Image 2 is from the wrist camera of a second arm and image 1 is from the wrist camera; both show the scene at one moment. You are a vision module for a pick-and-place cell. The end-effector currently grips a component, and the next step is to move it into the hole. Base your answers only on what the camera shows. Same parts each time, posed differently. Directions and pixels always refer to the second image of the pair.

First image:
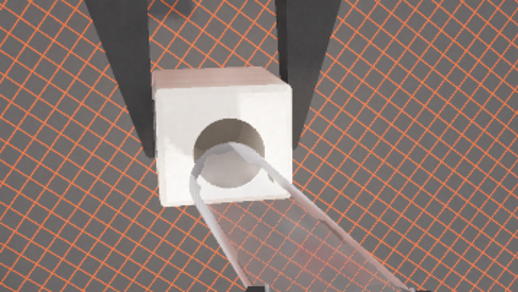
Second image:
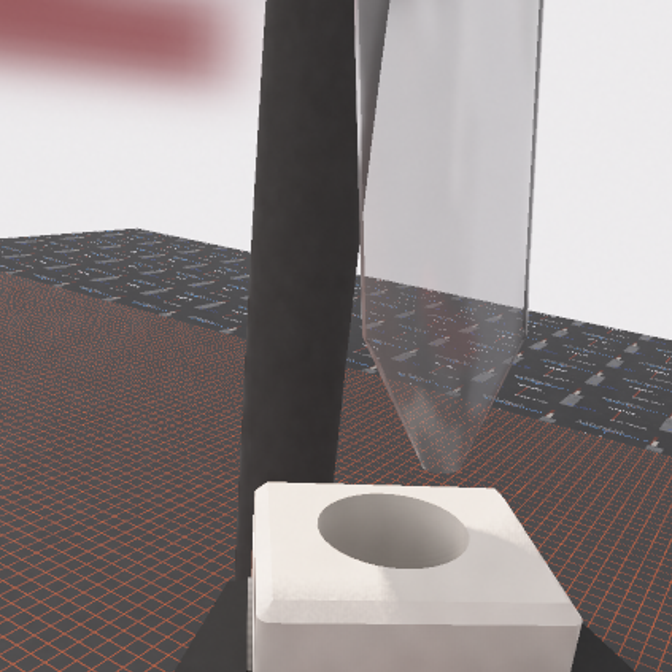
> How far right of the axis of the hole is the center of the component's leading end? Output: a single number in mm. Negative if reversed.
6
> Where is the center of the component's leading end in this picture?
(441, 465)
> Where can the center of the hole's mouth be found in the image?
(393, 527)
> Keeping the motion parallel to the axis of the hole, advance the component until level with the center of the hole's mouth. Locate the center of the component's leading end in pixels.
(432, 528)
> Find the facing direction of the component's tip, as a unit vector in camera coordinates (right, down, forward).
[0.04, 0.93, 0.36]

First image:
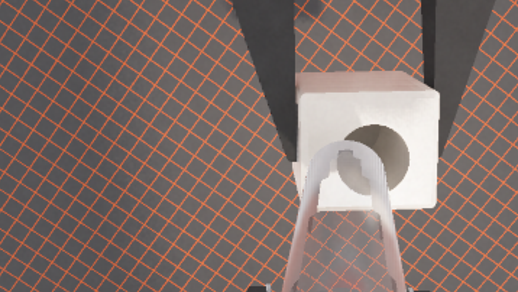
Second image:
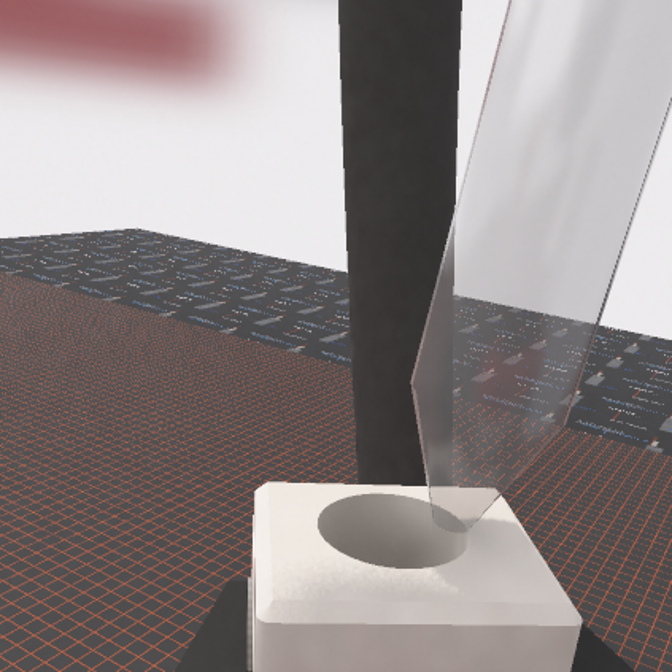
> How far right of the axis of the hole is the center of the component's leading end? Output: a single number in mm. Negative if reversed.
9
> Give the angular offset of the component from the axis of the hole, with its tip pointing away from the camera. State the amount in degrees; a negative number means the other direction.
-3
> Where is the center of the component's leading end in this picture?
(450, 523)
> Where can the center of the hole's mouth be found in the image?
(393, 527)
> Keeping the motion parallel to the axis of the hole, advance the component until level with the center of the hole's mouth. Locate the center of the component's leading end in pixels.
(449, 531)
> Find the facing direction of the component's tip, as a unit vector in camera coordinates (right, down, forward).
[-0.20, 0.92, 0.34]

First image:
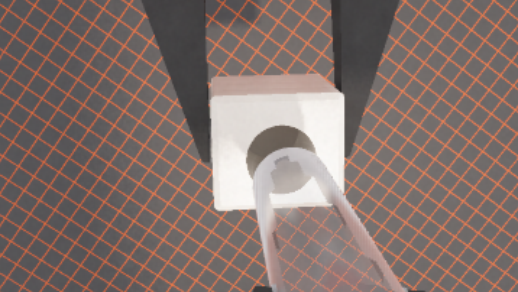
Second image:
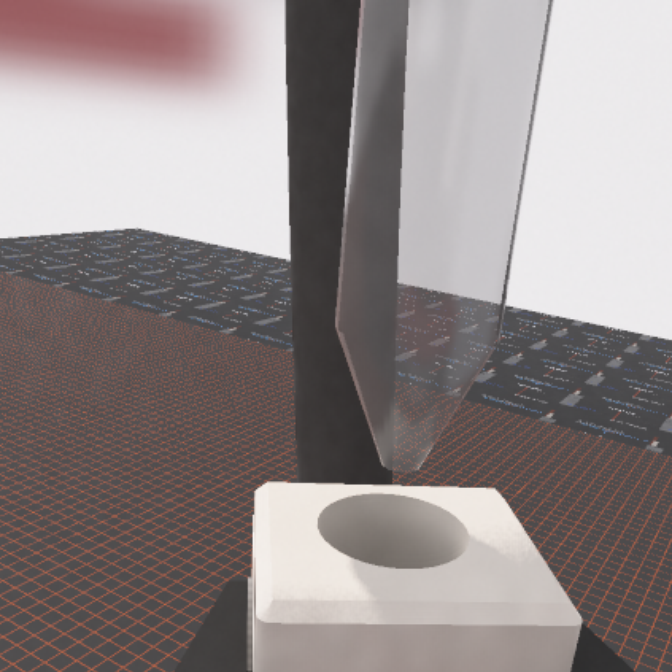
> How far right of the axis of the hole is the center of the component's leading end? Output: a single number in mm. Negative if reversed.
0
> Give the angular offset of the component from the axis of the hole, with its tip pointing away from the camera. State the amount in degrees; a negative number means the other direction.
0
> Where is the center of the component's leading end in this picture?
(400, 464)
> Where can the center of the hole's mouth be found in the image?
(393, 527)
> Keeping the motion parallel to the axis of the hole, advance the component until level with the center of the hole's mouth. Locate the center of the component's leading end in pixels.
(393, 527)
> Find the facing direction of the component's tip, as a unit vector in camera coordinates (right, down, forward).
[-0.07, 0.93, 0.37]
